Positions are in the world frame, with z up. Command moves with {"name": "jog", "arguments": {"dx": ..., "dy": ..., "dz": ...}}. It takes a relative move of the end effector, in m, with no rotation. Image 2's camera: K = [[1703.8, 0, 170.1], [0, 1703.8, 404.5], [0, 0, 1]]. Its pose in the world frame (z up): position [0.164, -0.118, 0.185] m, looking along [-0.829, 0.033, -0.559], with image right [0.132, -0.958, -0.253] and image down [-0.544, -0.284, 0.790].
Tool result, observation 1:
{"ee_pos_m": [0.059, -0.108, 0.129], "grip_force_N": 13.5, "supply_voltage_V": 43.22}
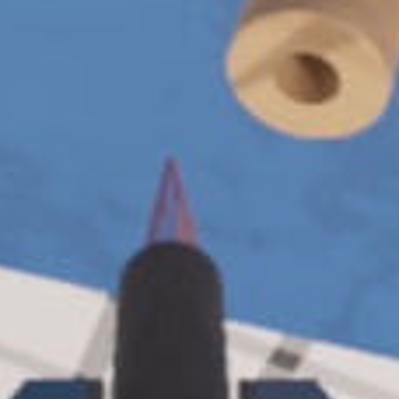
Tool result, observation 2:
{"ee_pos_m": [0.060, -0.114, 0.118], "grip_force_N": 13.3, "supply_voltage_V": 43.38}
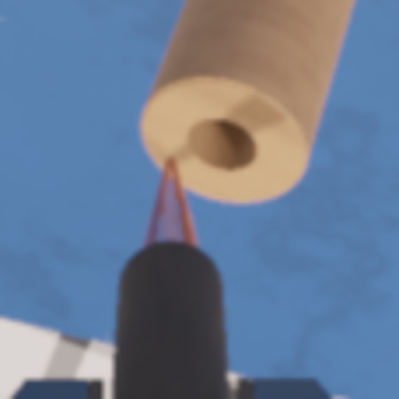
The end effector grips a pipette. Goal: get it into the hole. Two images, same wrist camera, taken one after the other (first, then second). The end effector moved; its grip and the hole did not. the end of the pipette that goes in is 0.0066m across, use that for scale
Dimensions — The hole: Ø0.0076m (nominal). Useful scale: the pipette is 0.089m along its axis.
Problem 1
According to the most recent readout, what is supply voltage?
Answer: 43.38 V
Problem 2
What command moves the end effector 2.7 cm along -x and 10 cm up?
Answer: {"name": "jog", "arguments": {"dx": -0.027, "dy": 0.000, "dz": 0.100}}
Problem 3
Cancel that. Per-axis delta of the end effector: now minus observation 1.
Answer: [0.001, -0.006, -0.011]
